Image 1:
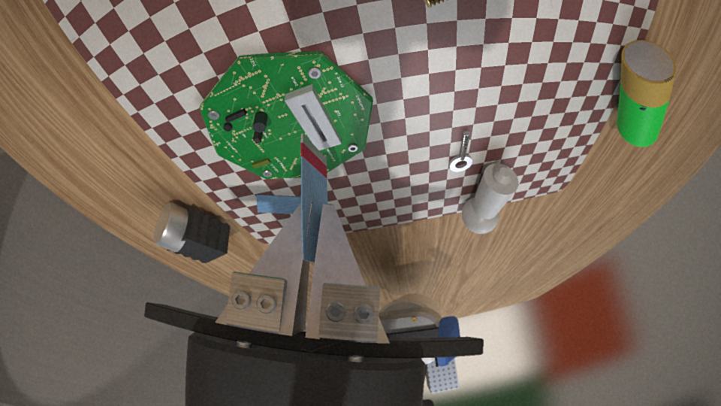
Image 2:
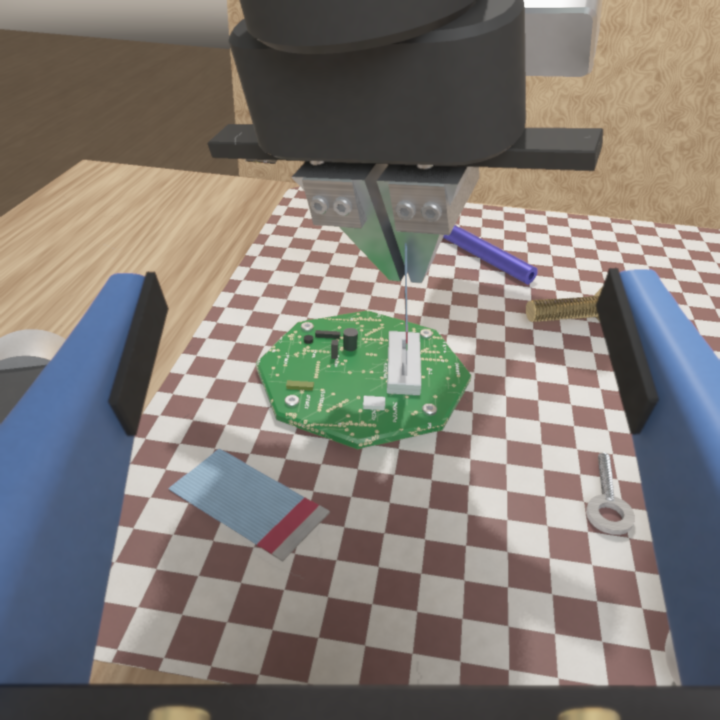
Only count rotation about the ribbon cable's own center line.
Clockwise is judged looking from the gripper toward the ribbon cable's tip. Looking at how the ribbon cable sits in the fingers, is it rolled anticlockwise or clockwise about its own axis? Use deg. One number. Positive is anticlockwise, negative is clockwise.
20

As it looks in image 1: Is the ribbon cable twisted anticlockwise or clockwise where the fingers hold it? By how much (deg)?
Anticlockwise, 20 degrees

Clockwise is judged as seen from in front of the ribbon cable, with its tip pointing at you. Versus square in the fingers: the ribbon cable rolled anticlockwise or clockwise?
Clockwise
